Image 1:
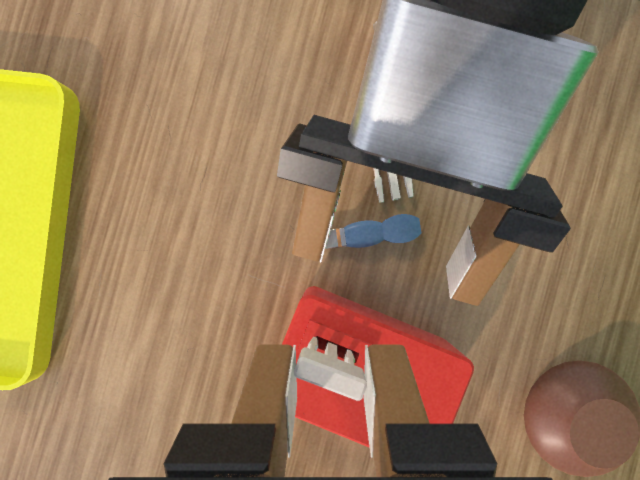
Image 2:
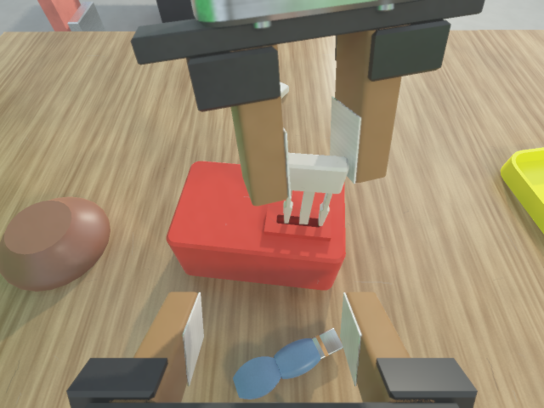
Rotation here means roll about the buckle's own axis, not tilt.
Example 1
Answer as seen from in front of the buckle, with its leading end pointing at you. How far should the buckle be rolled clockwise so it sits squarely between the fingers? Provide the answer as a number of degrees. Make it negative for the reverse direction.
20
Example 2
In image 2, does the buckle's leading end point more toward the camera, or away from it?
Away
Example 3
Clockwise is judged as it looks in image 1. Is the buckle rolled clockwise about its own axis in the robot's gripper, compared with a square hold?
Yes
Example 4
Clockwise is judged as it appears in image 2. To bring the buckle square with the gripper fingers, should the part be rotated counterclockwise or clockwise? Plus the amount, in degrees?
20 deg counterclockwise
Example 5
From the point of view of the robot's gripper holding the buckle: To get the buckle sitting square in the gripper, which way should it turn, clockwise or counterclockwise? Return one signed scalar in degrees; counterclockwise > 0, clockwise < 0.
20
